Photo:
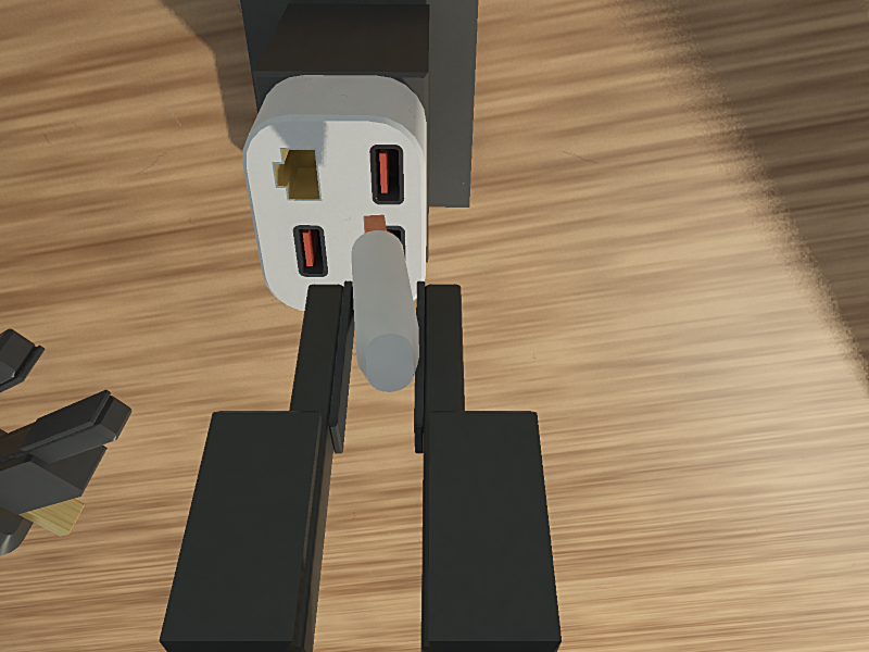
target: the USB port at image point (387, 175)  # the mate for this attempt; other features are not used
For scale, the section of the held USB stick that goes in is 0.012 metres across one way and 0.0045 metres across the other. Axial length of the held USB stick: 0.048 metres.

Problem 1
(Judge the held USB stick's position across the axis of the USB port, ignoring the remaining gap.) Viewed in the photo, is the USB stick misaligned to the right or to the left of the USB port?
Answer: Left
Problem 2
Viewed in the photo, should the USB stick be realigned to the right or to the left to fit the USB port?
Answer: Right
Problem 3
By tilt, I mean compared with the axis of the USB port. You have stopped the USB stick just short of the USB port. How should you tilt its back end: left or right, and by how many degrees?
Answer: Left, 5°
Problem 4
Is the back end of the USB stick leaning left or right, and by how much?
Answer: Right, 5°
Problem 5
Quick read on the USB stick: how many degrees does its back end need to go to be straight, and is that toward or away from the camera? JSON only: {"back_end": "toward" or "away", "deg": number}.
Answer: {"back_end": "away", "deg": 10}
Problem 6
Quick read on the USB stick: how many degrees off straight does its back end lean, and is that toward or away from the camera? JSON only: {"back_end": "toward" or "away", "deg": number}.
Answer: {"back_end": "toward", "deg": 10}
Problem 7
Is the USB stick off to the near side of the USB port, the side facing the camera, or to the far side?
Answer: far
